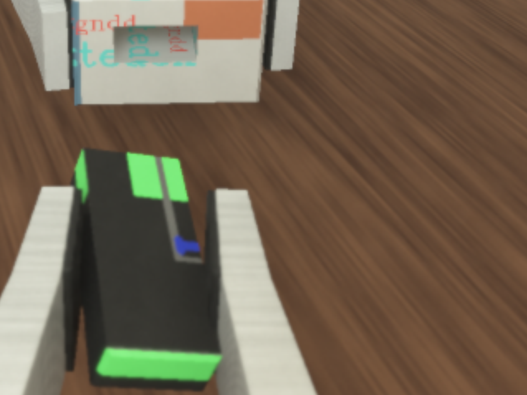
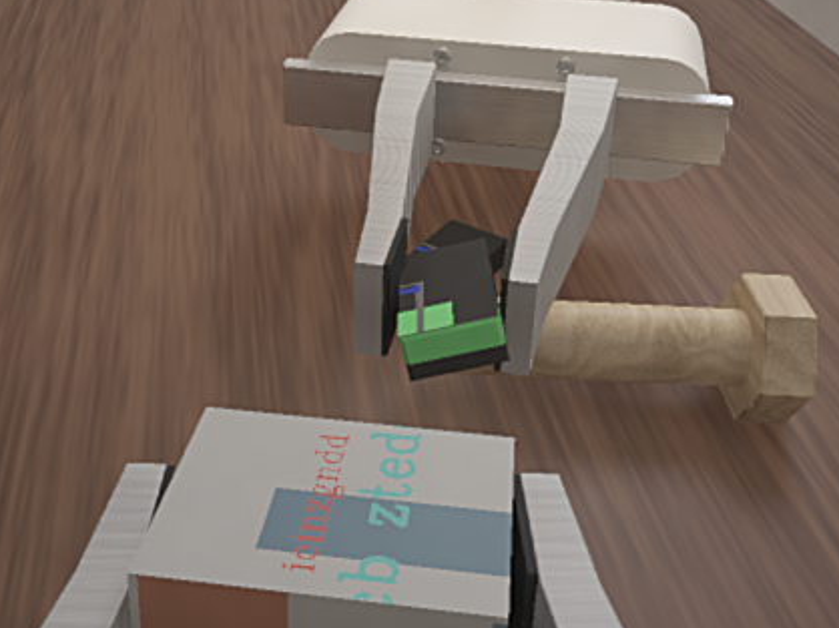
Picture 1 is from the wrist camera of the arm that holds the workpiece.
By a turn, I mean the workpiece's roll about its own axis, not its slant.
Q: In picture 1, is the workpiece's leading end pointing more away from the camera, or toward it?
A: away

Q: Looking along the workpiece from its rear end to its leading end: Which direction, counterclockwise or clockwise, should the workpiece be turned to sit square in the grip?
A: counterclockwise

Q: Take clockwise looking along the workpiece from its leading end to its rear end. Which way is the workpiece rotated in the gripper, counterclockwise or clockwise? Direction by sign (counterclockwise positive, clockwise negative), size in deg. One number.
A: 17
